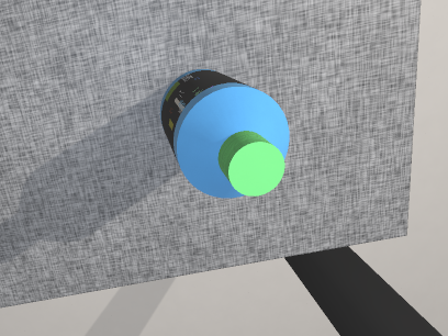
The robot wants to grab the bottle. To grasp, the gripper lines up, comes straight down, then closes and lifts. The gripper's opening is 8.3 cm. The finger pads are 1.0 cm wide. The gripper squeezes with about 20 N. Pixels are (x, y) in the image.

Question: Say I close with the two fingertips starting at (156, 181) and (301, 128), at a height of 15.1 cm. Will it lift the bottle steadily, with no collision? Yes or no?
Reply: Yes
